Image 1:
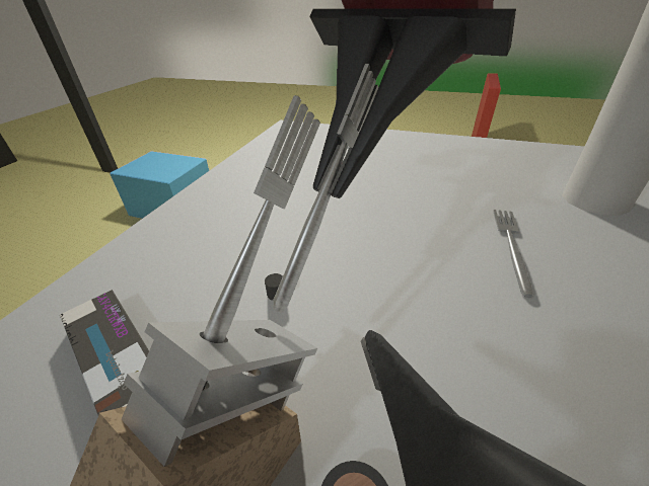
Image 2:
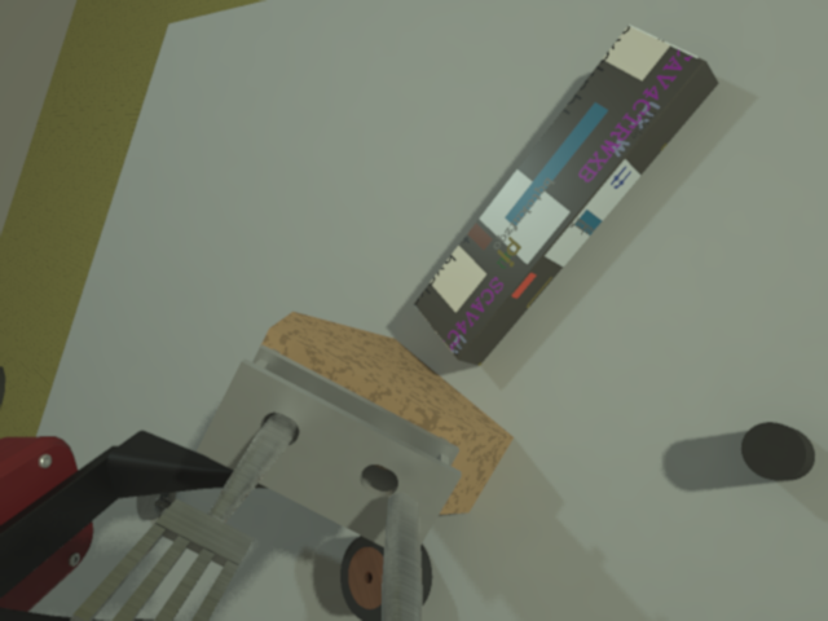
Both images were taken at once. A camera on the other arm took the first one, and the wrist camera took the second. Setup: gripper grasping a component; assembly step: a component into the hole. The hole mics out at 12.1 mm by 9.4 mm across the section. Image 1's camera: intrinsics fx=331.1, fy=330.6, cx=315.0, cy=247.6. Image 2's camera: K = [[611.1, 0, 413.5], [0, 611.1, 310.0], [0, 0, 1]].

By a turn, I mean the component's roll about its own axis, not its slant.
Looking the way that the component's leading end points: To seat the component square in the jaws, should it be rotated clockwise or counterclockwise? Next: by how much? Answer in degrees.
0 degrees

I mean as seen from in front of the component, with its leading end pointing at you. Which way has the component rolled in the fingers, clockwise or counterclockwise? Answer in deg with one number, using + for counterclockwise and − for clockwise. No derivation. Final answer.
0

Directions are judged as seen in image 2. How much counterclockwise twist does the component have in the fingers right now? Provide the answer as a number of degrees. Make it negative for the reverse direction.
0
